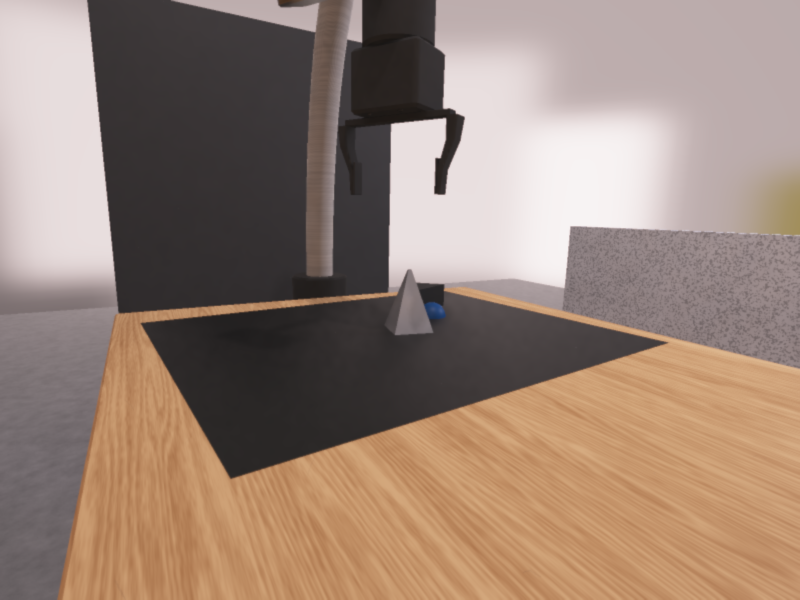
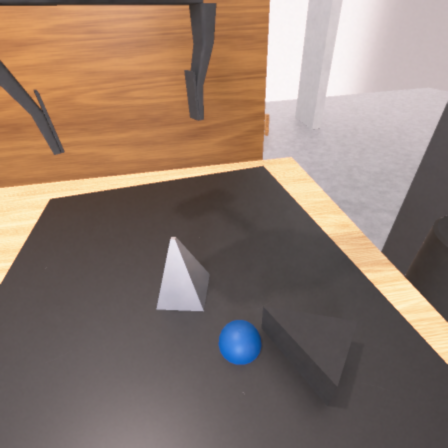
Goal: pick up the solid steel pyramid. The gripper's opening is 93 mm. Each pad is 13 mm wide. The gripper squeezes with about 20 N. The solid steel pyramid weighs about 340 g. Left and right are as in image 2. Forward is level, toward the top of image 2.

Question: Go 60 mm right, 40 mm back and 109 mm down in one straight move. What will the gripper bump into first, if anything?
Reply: Nothing
